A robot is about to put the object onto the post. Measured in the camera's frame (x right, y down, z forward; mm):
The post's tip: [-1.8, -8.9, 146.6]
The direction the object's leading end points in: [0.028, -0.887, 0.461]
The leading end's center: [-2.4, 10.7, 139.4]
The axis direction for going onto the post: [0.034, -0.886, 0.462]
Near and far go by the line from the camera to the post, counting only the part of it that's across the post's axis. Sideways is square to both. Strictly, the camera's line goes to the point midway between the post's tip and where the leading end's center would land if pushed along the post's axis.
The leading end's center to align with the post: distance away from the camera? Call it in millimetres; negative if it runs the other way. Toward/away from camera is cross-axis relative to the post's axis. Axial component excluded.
-2.7
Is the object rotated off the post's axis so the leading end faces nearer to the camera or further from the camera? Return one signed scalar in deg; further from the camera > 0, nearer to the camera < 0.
0
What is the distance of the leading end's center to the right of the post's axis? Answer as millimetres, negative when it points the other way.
0.2
